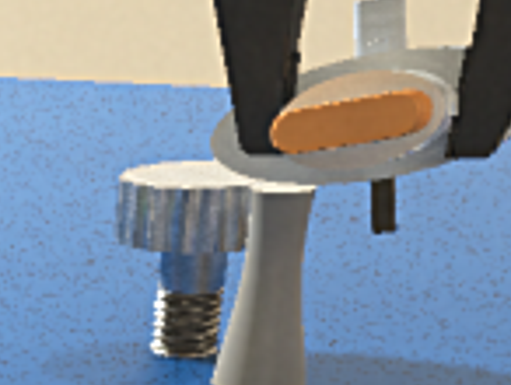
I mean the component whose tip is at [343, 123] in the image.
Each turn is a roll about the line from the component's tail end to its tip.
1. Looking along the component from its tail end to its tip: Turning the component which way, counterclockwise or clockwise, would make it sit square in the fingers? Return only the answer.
counterclockwise

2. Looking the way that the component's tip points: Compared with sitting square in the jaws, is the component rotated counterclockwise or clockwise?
clockwise

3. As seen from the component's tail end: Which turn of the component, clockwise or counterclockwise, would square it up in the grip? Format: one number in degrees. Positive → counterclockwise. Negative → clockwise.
11
